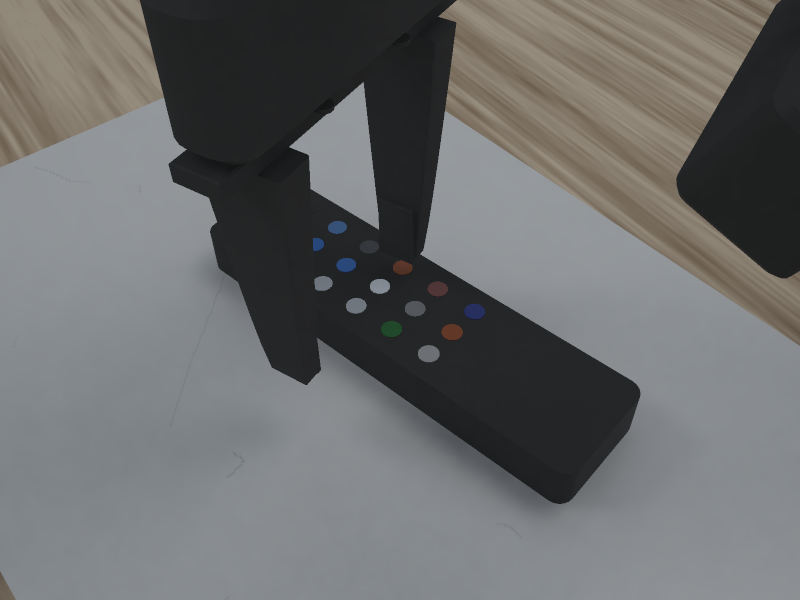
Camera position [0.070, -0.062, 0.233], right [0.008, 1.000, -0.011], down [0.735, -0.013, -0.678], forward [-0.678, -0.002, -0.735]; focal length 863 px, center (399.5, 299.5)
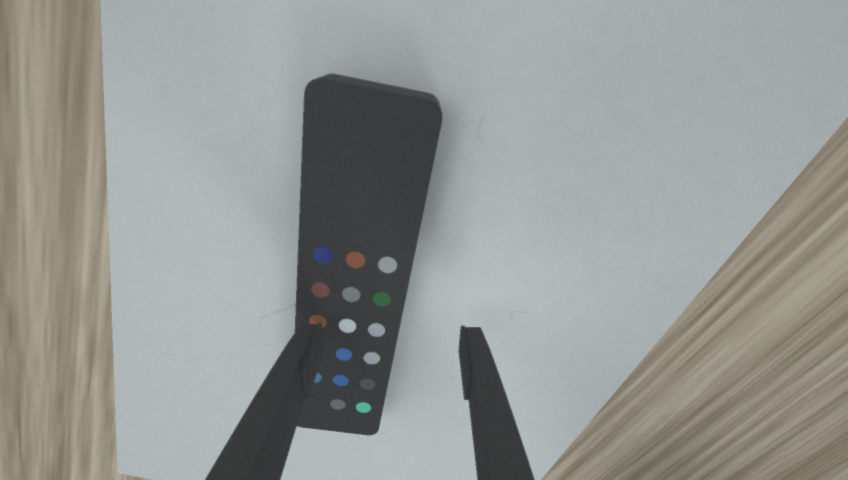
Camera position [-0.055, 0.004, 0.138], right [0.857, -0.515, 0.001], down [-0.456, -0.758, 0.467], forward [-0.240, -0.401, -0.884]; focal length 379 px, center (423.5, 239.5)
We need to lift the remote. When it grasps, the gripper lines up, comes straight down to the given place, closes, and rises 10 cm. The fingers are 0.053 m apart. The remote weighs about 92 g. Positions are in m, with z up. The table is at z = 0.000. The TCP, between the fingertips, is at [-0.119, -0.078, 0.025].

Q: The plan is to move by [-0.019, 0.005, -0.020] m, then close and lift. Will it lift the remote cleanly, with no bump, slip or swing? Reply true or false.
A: true

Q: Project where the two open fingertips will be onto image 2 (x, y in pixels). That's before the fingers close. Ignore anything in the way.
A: [291, 314] and [411, 316]
